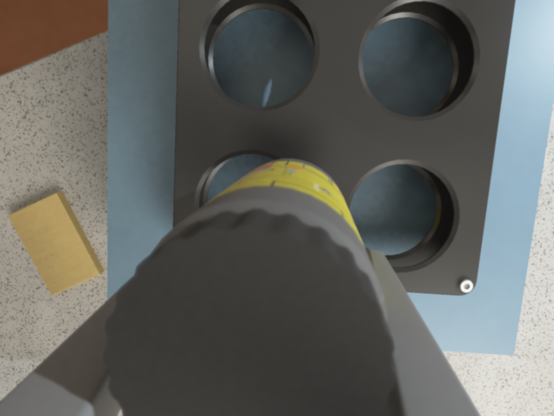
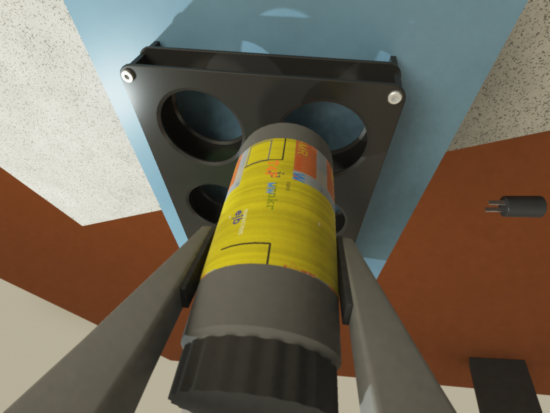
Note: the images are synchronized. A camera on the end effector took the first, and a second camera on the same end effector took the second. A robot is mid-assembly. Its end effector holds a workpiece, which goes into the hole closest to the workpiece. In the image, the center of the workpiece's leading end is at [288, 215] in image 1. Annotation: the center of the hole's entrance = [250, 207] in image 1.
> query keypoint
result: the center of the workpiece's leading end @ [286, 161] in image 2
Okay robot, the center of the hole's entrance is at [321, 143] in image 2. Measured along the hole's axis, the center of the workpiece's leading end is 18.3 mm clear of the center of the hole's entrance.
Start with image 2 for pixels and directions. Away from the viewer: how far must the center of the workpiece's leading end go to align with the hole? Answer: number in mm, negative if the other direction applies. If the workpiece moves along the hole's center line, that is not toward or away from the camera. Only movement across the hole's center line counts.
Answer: -1.6
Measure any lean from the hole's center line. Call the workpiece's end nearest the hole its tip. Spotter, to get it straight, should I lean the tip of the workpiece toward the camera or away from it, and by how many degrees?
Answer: Toward the camera, 4°
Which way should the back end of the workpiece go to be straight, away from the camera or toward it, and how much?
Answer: Away from the camera, 4 degrees.
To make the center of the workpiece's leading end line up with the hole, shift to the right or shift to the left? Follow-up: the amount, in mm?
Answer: 17.1 mm right
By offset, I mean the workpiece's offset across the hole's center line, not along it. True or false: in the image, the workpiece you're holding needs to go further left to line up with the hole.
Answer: False
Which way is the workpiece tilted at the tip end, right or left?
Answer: Left
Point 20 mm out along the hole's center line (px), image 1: [247, 214]
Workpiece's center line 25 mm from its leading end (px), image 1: [283, 230]
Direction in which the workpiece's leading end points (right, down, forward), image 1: [0.09, -0.19, 0.98]
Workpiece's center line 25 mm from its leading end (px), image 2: [281, 194]
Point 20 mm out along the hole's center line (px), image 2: [318, 166]
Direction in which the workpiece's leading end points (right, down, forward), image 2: [0.11, -0.72, 0.69]
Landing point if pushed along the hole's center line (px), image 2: [290, 140]
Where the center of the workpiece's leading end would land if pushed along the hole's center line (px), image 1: [287, 209]
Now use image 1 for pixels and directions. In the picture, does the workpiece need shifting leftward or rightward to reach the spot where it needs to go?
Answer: It needs shifting leftward.
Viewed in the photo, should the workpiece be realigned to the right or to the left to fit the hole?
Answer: Left
